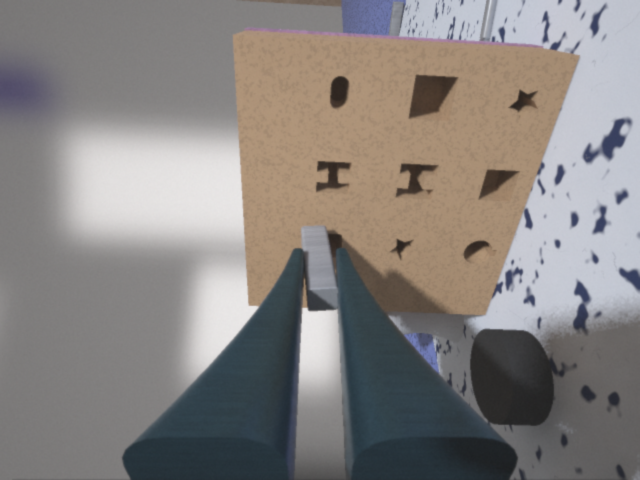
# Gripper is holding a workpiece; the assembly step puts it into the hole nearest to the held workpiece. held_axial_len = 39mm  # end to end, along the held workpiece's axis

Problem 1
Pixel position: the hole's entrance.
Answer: (328, 245)
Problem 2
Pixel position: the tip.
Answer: (313, 236)
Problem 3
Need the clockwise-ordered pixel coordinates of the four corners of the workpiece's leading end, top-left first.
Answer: (300, 225), (326, 224), (326, 245), (301, 246)
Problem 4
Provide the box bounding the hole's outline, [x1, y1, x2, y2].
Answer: [314, 233, 343, 257]
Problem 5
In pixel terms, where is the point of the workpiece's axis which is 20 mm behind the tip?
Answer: (318, 265)
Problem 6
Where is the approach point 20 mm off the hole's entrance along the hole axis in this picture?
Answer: (329, 273)
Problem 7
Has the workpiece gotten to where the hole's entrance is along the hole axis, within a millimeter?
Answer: no
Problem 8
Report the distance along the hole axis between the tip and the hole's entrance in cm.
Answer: 0.40 cm
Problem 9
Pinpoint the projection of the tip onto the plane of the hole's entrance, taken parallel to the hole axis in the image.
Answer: (313, 231)
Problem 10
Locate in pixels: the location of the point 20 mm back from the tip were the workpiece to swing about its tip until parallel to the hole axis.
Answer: (313, 263)
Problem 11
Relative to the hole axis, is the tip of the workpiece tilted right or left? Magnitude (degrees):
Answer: 5° left
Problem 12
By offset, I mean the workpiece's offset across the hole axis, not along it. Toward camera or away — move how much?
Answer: 7.3 mm away from the camera.
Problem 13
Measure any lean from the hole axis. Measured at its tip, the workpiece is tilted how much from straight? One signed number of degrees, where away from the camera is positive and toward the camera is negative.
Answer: -3°
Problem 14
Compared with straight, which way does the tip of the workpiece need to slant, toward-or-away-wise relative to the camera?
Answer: Away from the camera
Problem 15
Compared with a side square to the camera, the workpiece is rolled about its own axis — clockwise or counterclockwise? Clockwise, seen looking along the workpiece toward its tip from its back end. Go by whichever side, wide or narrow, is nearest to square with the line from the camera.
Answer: clockwise
